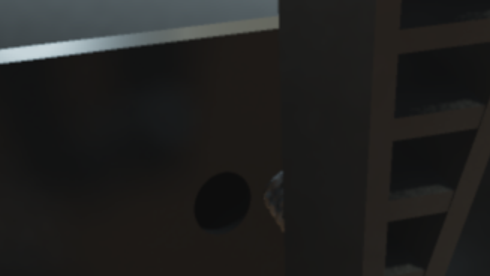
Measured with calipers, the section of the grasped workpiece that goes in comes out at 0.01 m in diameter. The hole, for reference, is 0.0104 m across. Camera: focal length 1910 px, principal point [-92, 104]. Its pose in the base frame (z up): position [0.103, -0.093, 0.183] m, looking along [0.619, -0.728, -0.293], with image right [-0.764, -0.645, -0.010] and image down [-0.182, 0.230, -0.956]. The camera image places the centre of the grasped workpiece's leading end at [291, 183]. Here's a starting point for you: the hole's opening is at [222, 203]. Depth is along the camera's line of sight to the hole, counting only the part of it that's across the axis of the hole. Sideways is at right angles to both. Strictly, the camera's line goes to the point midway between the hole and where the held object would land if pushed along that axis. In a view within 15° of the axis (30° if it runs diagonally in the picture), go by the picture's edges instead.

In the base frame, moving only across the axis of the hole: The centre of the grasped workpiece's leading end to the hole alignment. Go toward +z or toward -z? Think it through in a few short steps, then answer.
Move toward the bottom of the picture ≈ 7.8 mm, along [0.25, 0.48, -0.84]
Move away from the viewer ≈ 4.5 mm, along [-0.38, -0.75, -0.54]
z: 7.8 × -0.84 + 4.5 × -0.54 = -9.0 mm
So: -z
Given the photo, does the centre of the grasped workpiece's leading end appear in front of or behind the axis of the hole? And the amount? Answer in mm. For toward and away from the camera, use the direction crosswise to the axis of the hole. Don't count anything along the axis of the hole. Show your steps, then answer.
Tip at [291, 183], hole at [222, 203]
Gap along the axis ≈ 17.8 mm
Pushed straight in, it lands at [227, 148]
Its miss has a component of 23.3 px toward the viewer
Scale that way ≈ 5.16 px/mm
Offset = 23.3 / 5.16 = 4.5 mm
So: in front, 4.5 mm
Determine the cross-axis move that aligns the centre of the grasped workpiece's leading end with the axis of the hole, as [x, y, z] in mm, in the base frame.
[0.2, 0.4, -9.0]
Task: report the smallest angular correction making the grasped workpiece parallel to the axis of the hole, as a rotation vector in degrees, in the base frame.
[14, 26, -2]
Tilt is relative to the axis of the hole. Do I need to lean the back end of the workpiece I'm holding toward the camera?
Yes.
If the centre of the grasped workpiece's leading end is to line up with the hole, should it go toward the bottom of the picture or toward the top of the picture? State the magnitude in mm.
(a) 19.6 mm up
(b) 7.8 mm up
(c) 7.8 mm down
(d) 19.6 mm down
c
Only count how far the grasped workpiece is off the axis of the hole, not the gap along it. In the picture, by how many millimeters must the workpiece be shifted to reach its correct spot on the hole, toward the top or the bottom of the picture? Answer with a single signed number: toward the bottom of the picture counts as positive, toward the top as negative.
+7.8 mm
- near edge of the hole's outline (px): [199, 190]
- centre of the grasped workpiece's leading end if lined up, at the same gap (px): [286, 240]
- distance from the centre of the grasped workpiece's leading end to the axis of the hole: 9.0 mm
